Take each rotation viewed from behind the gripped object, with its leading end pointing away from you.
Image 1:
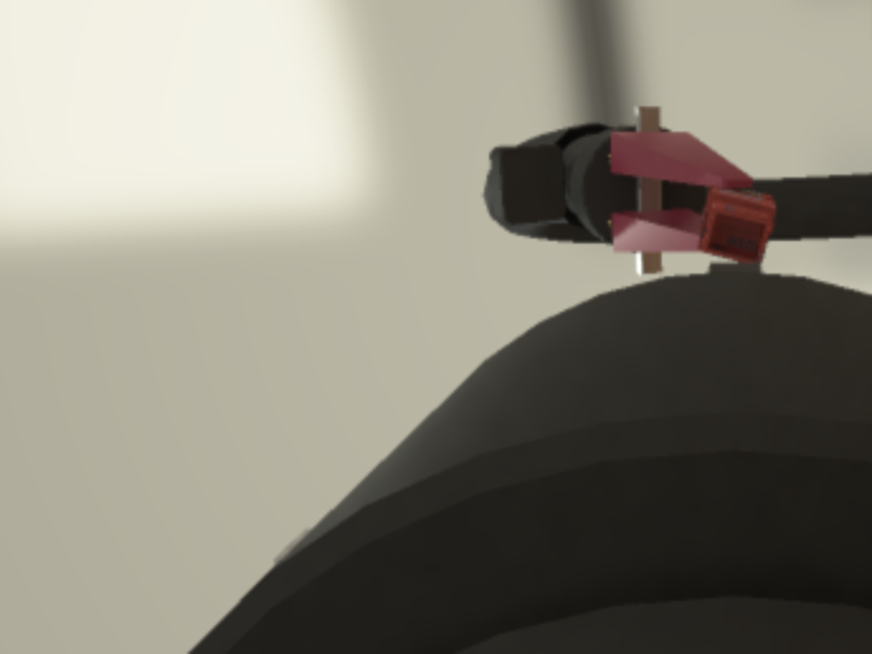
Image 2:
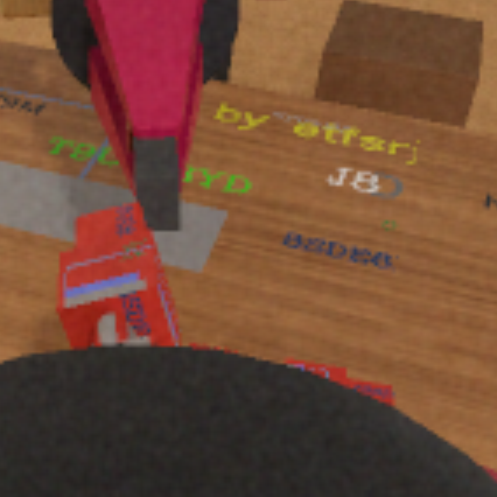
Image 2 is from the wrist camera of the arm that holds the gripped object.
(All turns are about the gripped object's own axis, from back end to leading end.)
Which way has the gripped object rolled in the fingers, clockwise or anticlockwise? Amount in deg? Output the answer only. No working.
14° anticlockwise
